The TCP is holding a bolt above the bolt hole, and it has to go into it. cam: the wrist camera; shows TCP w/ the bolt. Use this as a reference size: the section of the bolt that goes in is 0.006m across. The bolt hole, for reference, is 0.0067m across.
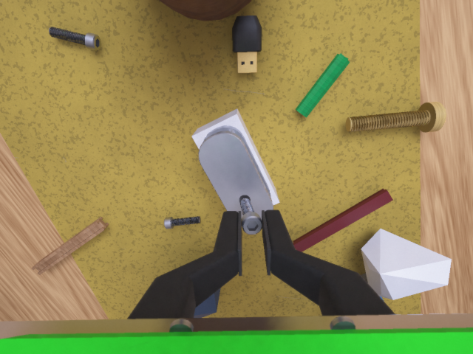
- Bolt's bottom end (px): x=245, y=203
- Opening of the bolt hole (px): x=244, y=200
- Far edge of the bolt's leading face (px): x=245, y=208
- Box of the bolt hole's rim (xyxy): [238, 194, 250, 205]
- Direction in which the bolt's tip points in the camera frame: [-0.08, -0.28, 0.96]
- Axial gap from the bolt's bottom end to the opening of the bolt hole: 10 mm
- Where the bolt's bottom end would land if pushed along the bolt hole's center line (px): x=245, y=195
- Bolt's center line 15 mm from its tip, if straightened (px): x=245, y=217

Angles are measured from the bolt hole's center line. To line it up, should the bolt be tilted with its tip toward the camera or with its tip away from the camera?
Tilt it 5.2° with its tip toward the camera.

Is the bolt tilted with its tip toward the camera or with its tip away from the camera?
It's tilted 5.2° with its tip away from the camera.

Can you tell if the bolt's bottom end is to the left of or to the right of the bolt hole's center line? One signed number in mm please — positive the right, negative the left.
0

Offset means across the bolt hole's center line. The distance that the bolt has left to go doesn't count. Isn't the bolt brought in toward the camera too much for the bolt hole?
Yes

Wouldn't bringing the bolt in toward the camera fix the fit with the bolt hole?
No

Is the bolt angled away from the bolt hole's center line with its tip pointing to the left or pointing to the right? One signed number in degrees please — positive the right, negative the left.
-6.0

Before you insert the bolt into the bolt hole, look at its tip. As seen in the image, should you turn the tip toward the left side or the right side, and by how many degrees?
The right side, 6.0 degrees
